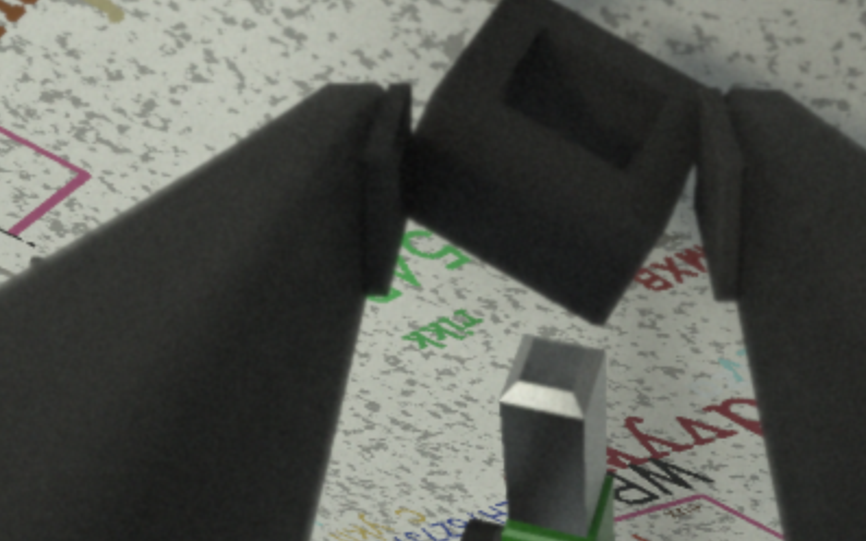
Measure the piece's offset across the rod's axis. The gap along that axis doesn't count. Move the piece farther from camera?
Yes

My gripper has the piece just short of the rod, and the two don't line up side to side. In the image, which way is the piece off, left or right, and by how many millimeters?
Left, 1.5 mm

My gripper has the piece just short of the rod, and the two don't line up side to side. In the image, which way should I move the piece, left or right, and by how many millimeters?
Right, 1.5 mm

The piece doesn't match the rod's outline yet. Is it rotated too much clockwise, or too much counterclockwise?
It's rotated too much clockwise.

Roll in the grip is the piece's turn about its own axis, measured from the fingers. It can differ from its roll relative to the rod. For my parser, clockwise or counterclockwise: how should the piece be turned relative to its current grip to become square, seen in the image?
counterclockwise

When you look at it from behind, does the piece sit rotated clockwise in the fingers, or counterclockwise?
clockwise

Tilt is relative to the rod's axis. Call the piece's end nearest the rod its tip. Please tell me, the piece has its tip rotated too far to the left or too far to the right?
Too far to the left.

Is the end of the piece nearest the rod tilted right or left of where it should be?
left
